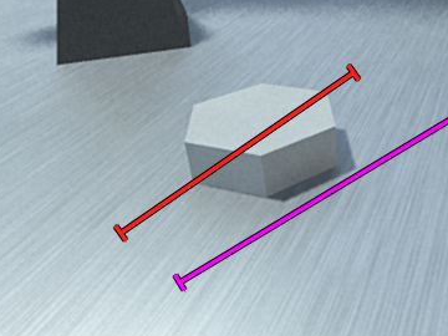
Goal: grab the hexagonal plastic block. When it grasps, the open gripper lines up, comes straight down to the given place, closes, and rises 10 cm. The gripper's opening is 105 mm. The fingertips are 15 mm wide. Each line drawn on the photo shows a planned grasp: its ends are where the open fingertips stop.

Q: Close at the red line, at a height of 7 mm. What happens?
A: It's held firmly, and lifts cleanly.
